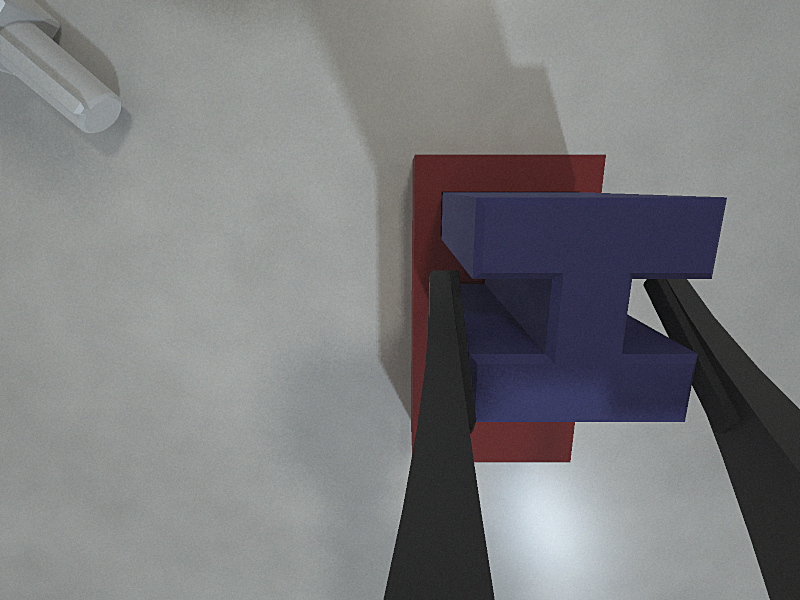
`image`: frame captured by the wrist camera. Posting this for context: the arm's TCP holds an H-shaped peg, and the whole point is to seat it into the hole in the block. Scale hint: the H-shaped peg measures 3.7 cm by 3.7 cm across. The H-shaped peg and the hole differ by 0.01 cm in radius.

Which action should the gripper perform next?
It's lined up and straight, so push it straight in.
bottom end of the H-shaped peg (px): (507, 261)
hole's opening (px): (506, 259)
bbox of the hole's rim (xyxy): [438, 191, 578, 323]
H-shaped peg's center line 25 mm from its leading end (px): (535, 280)
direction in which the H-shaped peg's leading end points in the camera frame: [0.00, -0.26, 0.97]
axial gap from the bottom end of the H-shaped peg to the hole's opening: 2 mm
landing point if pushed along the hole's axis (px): (506, 260)
